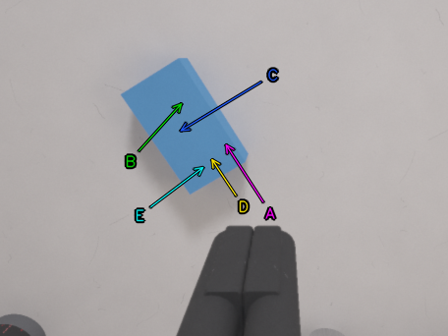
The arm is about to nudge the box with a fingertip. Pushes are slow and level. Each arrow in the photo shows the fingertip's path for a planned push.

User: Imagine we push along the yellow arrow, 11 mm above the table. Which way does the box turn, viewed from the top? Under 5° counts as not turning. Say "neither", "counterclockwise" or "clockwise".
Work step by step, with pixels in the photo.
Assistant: The push goes from (235, 195) to (212, 159).
In the photo, it goes mostly up.
The center of mass is at (188, 126).
The push's line passes through the center of mass.
Pushing up, through the center of mass, slides it with almost no turn.
Answer: neither
